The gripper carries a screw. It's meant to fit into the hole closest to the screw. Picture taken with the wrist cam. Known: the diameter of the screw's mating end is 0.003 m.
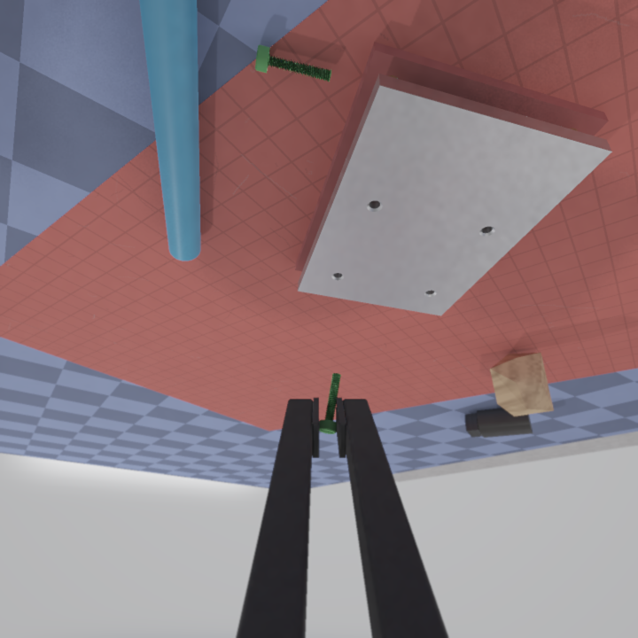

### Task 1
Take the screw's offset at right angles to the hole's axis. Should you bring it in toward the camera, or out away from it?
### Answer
Out away from it
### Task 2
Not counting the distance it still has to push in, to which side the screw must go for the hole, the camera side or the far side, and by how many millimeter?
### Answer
To the far side, 6 mm.
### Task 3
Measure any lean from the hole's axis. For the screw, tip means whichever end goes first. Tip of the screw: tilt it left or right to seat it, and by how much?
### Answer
Left by 8°
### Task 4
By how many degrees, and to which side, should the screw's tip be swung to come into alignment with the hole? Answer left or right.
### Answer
8 degrees, left
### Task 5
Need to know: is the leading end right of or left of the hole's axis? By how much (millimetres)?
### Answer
0 mm
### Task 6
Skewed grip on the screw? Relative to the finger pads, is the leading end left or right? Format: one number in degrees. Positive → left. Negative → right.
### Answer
-10
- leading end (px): (336, 374)
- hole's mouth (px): (337, 276)
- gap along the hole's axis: 44 mm
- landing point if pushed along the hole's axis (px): (338, 267)
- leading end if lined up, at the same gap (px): (336, 381)
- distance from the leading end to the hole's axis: 6 mm
